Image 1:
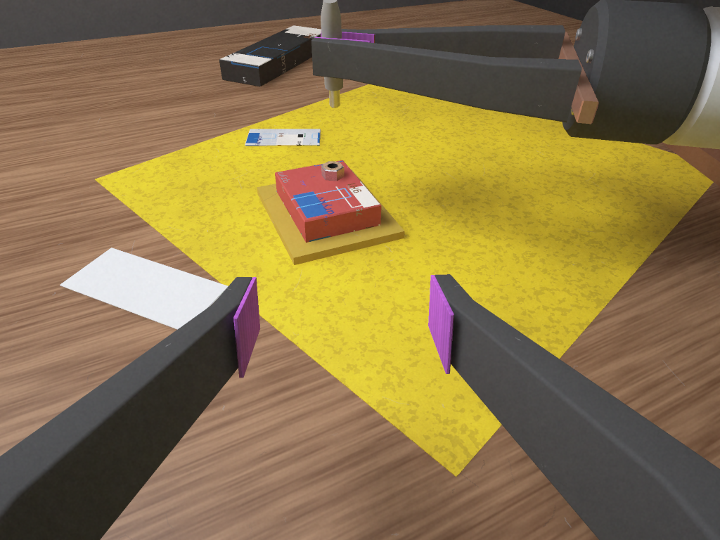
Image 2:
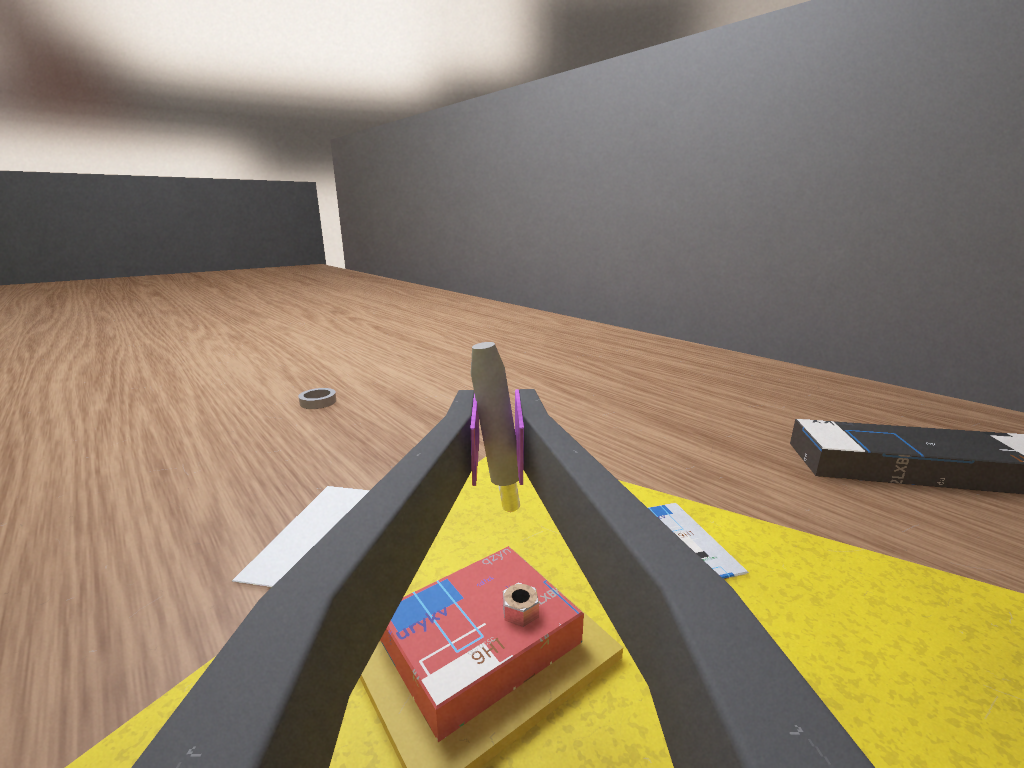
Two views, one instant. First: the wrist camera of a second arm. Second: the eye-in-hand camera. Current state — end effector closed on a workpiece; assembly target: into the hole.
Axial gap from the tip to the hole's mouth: 36.1 mm
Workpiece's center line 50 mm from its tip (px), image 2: (484, 350)
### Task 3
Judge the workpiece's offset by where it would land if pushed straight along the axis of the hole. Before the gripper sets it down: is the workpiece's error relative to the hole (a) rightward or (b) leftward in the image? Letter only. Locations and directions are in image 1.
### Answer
a
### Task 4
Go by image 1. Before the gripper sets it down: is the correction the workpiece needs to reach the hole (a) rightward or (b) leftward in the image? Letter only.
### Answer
b
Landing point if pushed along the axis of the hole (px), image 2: (511, 602)
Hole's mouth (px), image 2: (520, 596)
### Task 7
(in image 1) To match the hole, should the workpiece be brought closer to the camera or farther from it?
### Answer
Farther
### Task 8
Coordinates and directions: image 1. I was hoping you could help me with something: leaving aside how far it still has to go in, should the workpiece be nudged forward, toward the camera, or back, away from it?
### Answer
back
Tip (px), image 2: (511, 508)
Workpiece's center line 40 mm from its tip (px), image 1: (331, 26)
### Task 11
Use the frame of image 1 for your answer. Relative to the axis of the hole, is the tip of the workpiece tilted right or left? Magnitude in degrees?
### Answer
Right, 1 degree
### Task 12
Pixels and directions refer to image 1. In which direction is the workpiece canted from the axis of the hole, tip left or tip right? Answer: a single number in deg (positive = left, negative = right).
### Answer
-1
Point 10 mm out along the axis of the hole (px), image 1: (332, 149)
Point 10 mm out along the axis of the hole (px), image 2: (520, 571)
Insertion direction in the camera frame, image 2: [0.00, 0.94, 0.34]
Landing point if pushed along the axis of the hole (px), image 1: (336, 168)
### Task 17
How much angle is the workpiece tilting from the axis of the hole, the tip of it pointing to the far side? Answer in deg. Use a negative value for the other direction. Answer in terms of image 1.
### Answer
8
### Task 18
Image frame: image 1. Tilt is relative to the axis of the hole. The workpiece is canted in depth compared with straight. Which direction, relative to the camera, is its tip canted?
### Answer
Away from the camera
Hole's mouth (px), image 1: (332, 165)
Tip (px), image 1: (334, 106)
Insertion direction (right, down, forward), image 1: [-0.01, 0.77, 0.63]
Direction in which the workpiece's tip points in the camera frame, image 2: [0.15, 0.93, 0.35]
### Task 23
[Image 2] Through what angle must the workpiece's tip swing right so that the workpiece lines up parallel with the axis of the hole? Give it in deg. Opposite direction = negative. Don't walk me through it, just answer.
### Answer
-8
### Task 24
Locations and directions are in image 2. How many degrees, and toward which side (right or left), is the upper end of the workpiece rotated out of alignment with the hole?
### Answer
8° to the left
